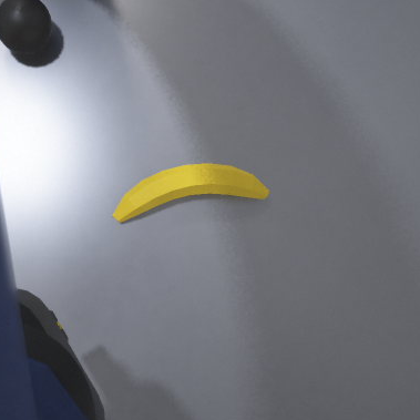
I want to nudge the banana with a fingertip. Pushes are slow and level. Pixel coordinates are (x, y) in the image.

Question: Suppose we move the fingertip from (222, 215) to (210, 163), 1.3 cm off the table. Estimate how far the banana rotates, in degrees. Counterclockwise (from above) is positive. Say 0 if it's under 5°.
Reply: 37
